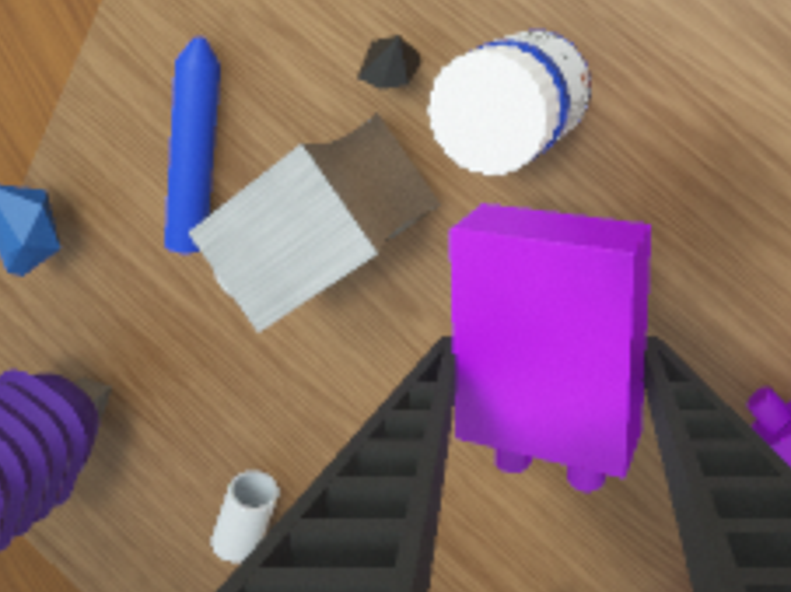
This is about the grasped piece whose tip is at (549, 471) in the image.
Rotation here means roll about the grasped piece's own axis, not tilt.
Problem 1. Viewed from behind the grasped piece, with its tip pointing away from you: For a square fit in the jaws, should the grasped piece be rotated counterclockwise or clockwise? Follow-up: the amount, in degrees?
counterclockwise, 20°

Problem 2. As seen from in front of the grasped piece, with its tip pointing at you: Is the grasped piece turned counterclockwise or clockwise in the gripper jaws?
counterclockwise

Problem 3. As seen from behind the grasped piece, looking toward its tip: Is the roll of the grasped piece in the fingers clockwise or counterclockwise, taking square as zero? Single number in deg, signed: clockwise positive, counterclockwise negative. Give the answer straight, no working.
20
